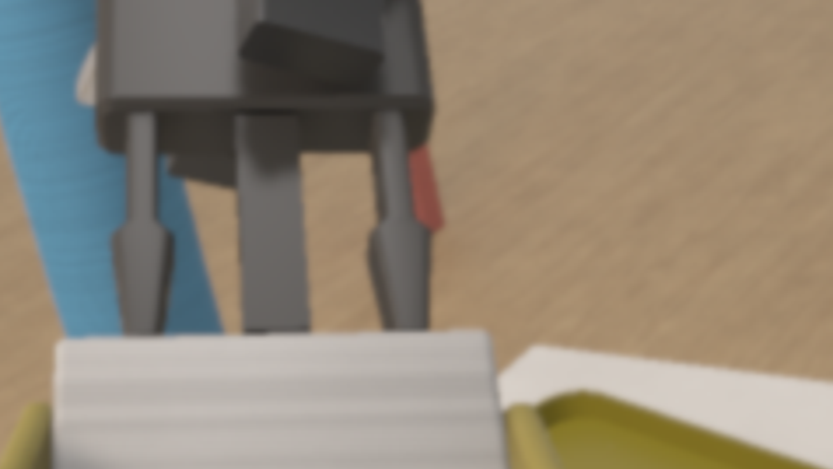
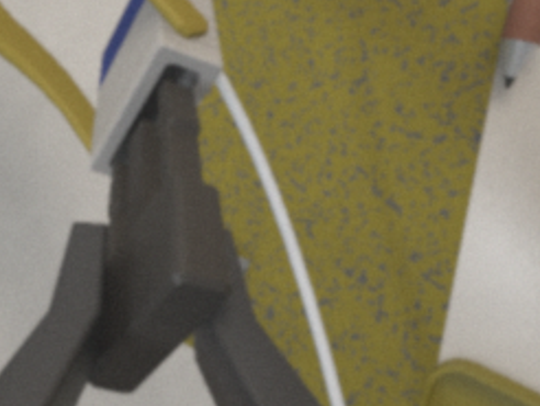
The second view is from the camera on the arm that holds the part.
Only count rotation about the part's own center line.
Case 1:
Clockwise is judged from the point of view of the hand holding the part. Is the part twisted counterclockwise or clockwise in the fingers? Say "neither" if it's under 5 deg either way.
clockwise
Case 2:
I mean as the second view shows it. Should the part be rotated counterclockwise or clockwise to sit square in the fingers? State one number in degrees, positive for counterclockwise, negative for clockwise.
21
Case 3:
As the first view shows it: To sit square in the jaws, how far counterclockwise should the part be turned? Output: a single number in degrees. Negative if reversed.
-21
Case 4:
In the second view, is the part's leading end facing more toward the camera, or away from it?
away
